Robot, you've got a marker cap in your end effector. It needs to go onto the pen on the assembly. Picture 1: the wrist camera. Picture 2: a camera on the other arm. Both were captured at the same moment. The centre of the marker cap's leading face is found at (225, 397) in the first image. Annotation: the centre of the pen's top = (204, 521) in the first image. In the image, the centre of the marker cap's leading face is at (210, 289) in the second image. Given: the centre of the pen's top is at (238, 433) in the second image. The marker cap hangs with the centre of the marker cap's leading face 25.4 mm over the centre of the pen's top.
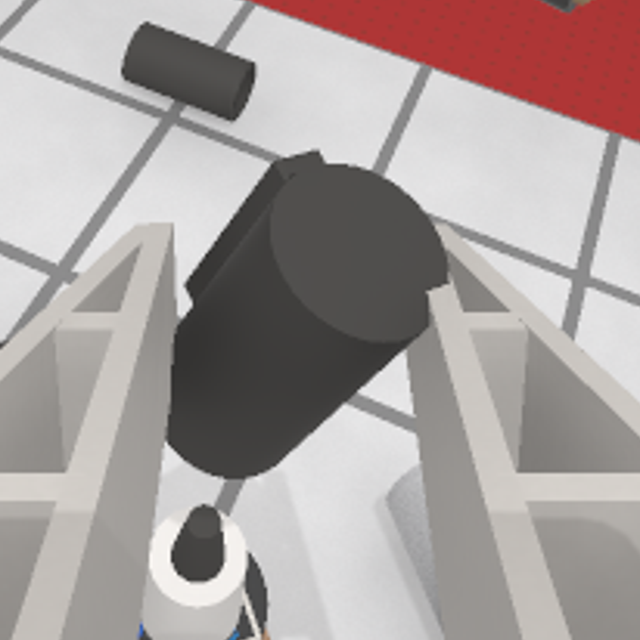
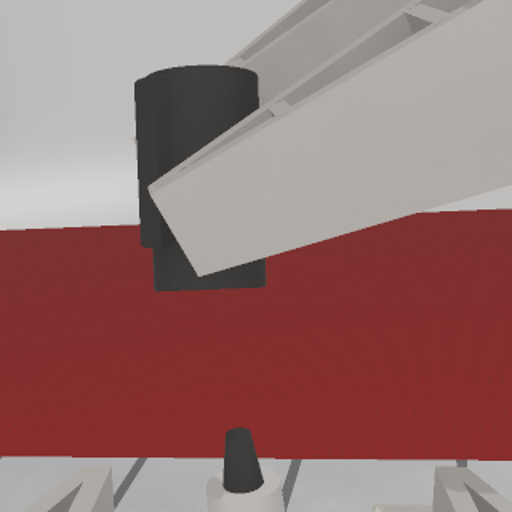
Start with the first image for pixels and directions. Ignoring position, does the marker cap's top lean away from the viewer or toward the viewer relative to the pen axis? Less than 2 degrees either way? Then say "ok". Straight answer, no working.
Toward
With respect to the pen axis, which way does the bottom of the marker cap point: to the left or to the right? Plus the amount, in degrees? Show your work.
Bottom at (225, 397)
30 mm back along its center line: (345, 266)
If it were straight, that would be at (256, 224)
The difference has a component of 94.2 px to the right
At about 10.94 px/mm, that's 94.2 / 10.94 = 8.6 mm
Its top leans asin(8.6 / 30) = 17° that way, so its bottom points to the left
=> Left, 17 degrees
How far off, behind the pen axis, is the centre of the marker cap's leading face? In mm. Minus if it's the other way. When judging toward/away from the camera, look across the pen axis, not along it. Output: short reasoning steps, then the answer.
The first image: bottom at (225, 397), pen at (204, 521)
The second image: bottom at (210, 289), pen at (238, 433)
Let g be the gap along the axis, d the offset away from the first image's camera, and s the offset to the right in the first image
s ≈ -0.1 mm
In the first image it looks 12.5 mm out along the axis: 0.42 g + 0.91 d = 12.5
In the second image it looks 22.9 mm out along the axis: 0.9 g + 0.43 s = 22.9
Solving: g = 25.5 mm, d = 2.0 mm
=> 2.0
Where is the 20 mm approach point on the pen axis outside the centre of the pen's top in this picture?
(219, 438)
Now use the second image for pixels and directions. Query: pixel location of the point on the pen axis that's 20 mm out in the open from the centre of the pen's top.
(226, 320)
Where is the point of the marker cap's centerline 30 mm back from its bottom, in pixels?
(202, 100)
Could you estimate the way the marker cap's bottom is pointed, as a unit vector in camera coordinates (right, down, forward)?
[0.04, 1.00, 0.01]
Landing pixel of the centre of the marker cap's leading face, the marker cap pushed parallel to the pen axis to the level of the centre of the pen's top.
(226, 434)
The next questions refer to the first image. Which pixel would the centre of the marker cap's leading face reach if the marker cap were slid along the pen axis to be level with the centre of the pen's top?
(206, 505)
